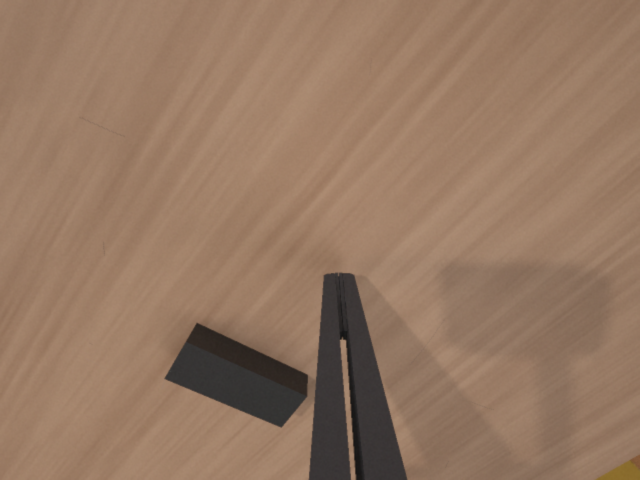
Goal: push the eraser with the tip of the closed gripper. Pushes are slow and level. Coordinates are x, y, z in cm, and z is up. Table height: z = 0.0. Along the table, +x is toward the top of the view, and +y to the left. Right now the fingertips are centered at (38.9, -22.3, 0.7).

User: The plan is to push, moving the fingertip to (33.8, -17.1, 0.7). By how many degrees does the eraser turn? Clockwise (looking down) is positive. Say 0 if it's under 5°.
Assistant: -33

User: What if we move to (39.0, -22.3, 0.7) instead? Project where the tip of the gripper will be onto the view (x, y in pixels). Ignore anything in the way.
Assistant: (338, 275)
